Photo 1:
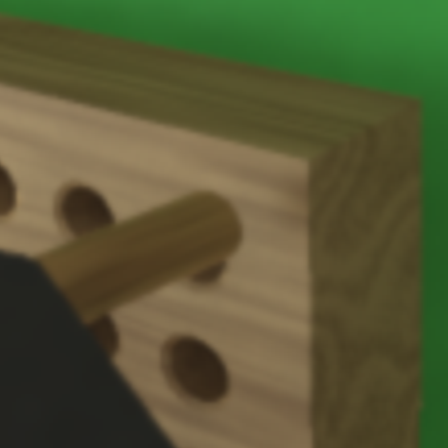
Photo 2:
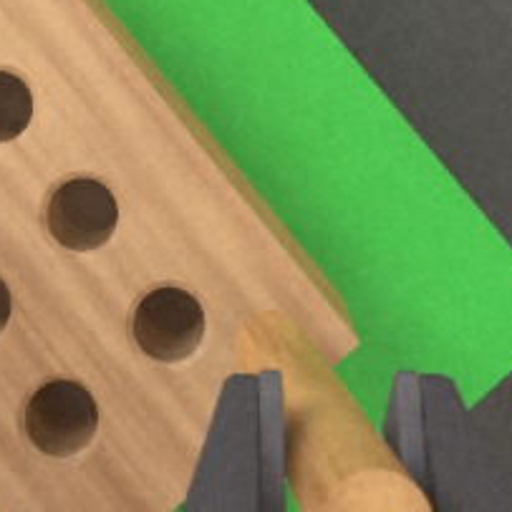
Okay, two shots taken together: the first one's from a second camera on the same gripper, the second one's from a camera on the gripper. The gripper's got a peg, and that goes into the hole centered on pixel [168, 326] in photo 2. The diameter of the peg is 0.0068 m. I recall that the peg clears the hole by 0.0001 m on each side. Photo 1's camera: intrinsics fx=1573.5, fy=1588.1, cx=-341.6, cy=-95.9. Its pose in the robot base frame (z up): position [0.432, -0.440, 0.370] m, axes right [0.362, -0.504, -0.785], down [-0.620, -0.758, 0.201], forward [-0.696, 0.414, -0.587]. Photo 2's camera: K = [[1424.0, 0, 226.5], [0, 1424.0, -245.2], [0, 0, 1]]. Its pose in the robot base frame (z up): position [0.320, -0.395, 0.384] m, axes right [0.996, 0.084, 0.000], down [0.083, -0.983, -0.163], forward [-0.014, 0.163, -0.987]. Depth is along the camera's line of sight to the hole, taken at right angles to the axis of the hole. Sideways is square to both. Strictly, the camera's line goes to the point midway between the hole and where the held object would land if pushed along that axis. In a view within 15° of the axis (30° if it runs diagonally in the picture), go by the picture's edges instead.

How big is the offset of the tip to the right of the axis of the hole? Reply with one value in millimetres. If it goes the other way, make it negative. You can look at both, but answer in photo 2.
9.7

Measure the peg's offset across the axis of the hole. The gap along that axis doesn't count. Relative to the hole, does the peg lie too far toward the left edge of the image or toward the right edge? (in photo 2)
It lies too far toward the right edge.

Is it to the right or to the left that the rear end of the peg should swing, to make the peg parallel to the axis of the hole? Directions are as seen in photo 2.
Left

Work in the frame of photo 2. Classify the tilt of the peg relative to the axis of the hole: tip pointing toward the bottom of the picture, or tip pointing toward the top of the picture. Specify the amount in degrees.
Down, 2°

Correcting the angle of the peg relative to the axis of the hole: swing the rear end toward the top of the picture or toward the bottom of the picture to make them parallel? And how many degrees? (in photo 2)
Down, 2°
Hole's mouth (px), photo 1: [191, 252]
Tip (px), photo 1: [210, 225]
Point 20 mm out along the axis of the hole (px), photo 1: [68, 322]
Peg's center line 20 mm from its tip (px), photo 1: [83, 279]
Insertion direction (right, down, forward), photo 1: [0.78, -0.20, 0.59]
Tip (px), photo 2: [271, 348]
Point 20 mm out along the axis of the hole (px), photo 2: [159, 382]
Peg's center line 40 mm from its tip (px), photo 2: [342, 473]
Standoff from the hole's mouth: 6.4 mm
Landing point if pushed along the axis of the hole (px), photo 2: [269, 332]
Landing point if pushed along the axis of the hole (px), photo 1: [248, 204]

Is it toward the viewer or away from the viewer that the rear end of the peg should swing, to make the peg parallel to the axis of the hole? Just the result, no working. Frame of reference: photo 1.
Away

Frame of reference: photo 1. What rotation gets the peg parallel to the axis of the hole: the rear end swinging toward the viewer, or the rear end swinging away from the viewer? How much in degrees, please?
Away, 4°
